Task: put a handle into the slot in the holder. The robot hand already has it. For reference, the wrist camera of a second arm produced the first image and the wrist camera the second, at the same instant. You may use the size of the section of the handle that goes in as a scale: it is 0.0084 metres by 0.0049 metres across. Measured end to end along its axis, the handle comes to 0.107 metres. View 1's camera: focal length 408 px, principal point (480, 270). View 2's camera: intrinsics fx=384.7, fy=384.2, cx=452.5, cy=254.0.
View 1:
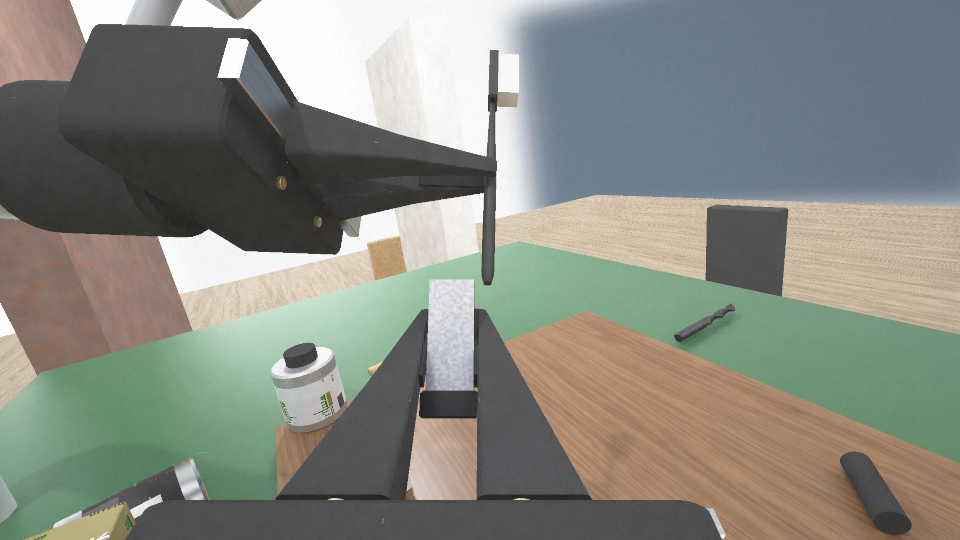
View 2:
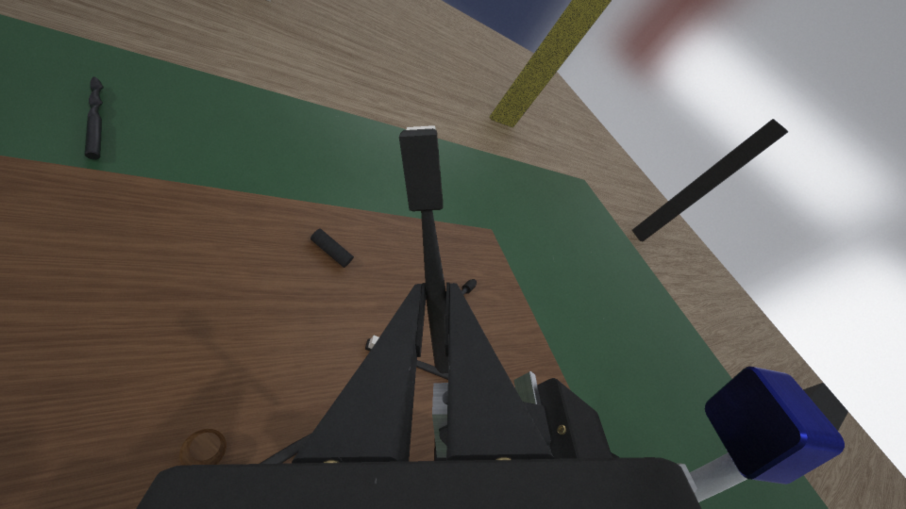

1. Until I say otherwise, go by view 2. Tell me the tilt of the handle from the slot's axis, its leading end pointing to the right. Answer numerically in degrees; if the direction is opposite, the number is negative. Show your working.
Leading end at (444, 370)
50 mm back along its center line: (435, 283)
If it were straight, that would be at (438, 286)
The difference has a component of 3.7 px to the left
At about 2.67 px/mm, that's 3.7 / 2.67 = 1.4 mm
Its tail end leans asin(1.4 / 50) = 2° that way, so its leading end points to the right
Answer: +2

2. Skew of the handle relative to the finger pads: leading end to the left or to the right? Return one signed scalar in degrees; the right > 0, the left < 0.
+2

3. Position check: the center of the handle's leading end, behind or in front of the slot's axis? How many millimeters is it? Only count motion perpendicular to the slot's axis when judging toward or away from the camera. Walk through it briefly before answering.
View 2: leading end at (444, 370), slot at (454, 397)
View 1: leading end at (487, 283), slot at (453, 286)
Let g be the gap along the axis, d the offset away from view 2's camera, and s the offset to the right in view 2
s ≈ -3.6 mm
In view 2 it looks 11.5 mm out along the axis: 0.55 g + 0.83 d + 0.02 s = 11.5
In view 1 it looks 1.3 mm out along the axis: 0.97 g + 0.26 s = 1.3
Solving: g = 2.3 mm, d = 12.4 mm
Answer: 12.4 mm behind

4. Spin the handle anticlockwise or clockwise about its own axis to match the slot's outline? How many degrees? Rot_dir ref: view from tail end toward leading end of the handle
0°

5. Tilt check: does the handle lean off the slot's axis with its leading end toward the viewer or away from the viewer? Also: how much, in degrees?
2° toward
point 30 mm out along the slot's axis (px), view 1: (455, 210)
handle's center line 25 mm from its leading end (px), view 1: (489, 222)
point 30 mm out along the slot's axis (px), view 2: (452, 351)
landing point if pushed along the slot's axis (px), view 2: (445, 373)
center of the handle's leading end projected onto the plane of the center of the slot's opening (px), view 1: (487, 289)

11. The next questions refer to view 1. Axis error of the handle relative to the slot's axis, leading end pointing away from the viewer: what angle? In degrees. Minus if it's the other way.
-2
